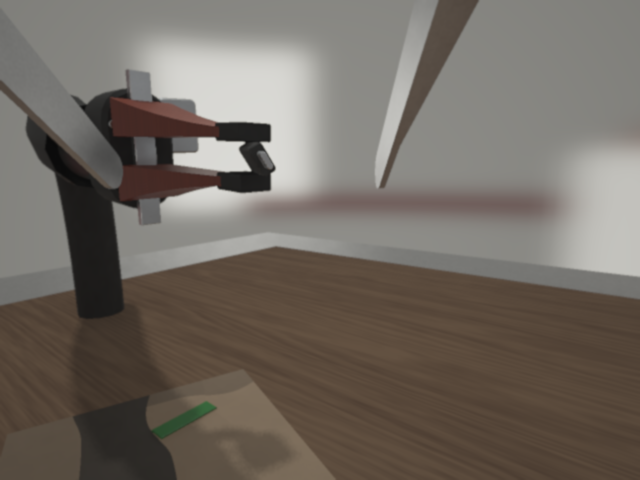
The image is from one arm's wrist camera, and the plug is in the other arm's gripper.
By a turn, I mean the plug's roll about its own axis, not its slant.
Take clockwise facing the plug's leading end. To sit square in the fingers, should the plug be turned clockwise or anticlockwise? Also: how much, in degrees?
32° clockwise
